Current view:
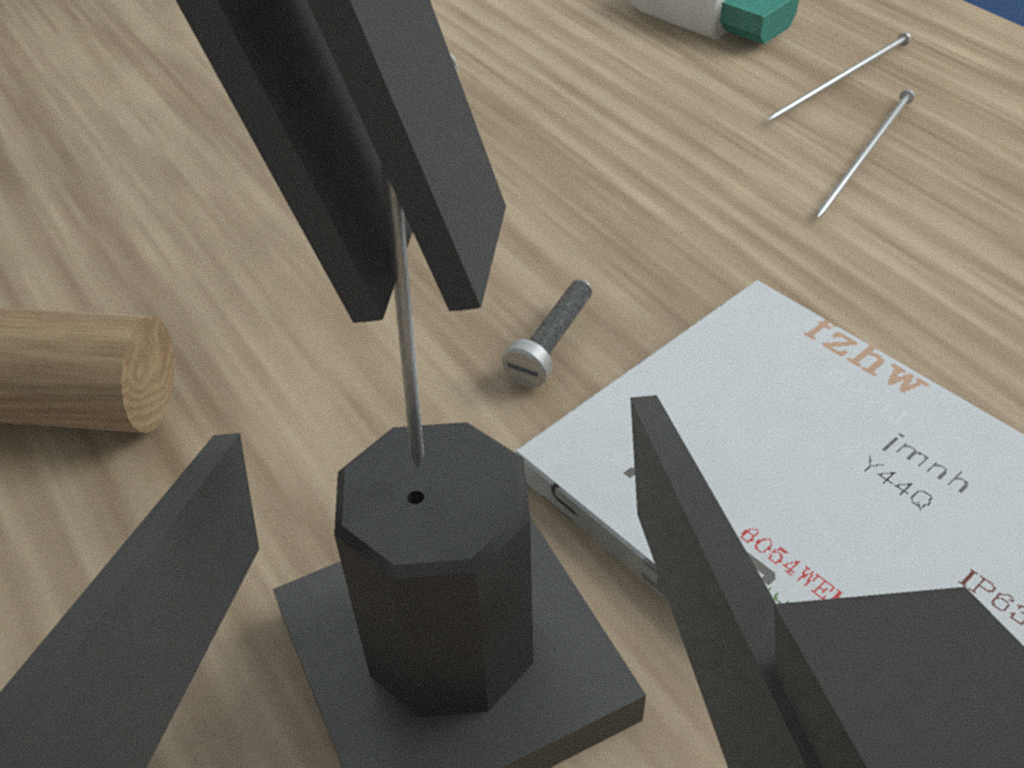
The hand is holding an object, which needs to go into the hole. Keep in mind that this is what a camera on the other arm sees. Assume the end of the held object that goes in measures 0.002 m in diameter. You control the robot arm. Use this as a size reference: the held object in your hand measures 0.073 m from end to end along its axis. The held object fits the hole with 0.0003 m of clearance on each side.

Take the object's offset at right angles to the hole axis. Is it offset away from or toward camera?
Away
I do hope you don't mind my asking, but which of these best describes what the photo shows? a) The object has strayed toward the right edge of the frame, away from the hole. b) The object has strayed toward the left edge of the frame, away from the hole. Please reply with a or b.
a
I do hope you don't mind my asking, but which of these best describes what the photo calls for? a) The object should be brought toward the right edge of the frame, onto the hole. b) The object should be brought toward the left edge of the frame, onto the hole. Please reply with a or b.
b
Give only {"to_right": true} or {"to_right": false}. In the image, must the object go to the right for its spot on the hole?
{"to_right": false}
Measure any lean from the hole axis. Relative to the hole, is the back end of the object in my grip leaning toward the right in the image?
Yes
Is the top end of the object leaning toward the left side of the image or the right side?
Right side
